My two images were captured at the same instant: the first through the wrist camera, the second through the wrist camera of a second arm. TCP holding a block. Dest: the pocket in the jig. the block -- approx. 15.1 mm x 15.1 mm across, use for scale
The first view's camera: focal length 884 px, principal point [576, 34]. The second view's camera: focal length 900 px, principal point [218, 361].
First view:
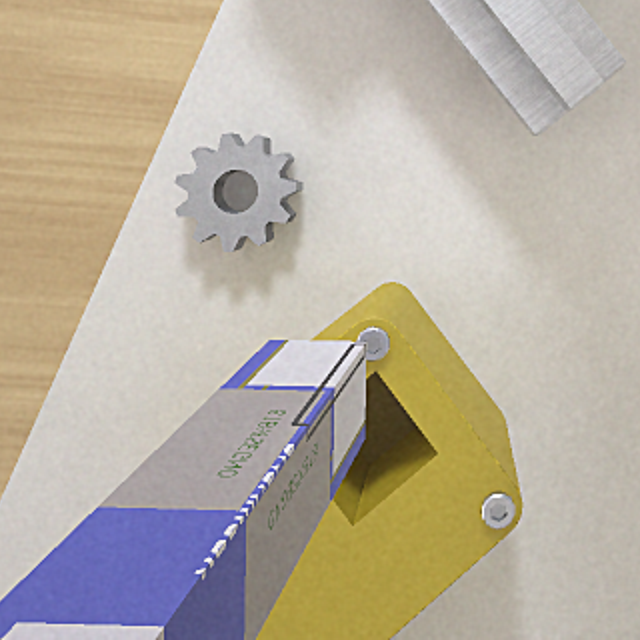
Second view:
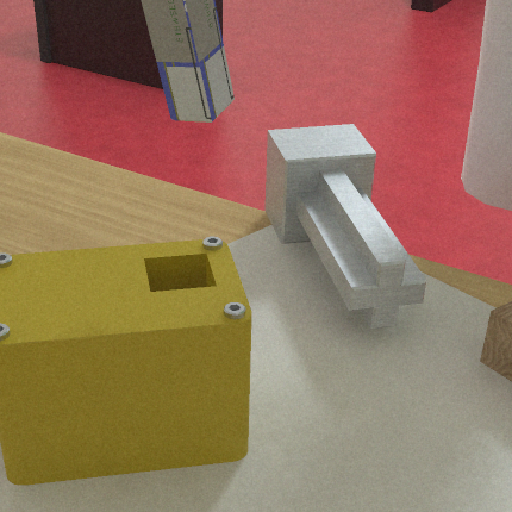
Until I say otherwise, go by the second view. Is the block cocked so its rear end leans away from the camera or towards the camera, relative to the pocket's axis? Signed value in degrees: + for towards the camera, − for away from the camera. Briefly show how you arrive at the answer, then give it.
If it were straight, the block would be seen about 69° from end-on
It's seen about 66° from end-on
Its rear end leans 69 - 66 = 3° towards the camera, so its tip points away from the camera
So: 3

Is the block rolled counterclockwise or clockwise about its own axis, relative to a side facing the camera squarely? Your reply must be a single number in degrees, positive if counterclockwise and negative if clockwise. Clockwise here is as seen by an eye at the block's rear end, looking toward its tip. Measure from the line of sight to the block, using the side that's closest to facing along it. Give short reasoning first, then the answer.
Across its tip, its midline runs from [185, 110] to [221, 112]
Square to the camera, that would run from [182, 116] to [224, 106]
So it's rolled about 35° clockwise
So: -35

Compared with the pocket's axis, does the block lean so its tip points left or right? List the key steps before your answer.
Tip at [203, 111]
30 mm back along its center line: [182, 18]
If it were straight, that would be at [202, 14]
The difference has a component of 20.3 px left
At about 3.36 px/mm, that's 20.3 / 3.36 = 6.0 mm
Its rear end leans asin(6.0 / 30) = 12° that way, so its tip points right
So: Right

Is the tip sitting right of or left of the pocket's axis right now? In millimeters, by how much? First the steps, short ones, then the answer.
Tip at [203, 111], pocket at [179, 272]
Gap along the axis ≈ 46.2 mm
Pushed straight in, it lands at [204, 240]
Its miss has a component of 25.8 px right
Scale that way ≈ 2.95 px/mm
Offset = 25.8 / 2.95 = 8.7 mm
So: Right, 8.7 mm

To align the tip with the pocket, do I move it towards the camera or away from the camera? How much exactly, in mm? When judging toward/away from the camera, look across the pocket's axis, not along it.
Towards, 21.3 mm
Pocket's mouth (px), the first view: [364, 447]
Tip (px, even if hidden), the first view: [318, 387]
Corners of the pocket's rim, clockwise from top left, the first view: [289, 441], [376, 370], [438, 453], [352, 526]
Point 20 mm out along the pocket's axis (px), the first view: [353, 482]
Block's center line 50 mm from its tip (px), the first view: [167, 587]
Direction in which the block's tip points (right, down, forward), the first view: [0.01, 0.00, 1.00]
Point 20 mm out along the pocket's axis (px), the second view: [177, 217]
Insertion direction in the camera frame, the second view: [0.00, 0.80, 0.60]
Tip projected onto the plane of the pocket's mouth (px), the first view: [352, 332]
